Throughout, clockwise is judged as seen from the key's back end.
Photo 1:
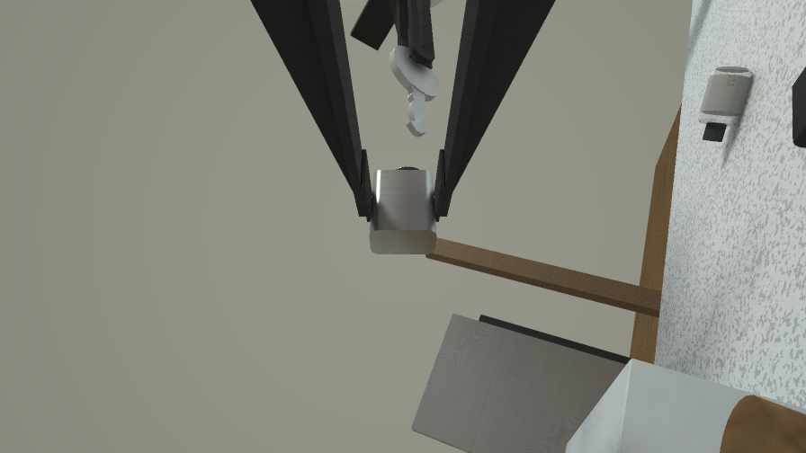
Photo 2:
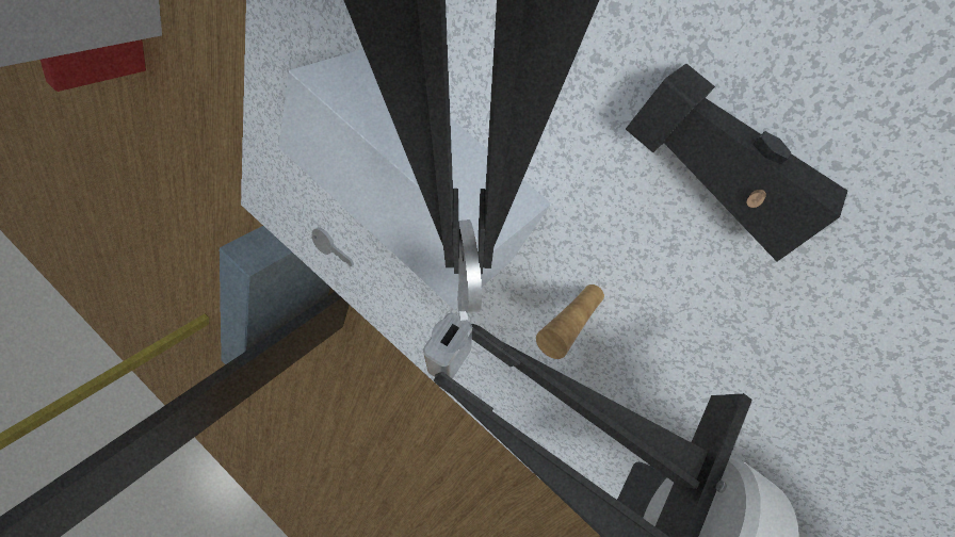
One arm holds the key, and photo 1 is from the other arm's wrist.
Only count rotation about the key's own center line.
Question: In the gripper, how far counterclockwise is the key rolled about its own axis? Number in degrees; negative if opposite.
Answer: 9
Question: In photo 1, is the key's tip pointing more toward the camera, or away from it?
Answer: Toward
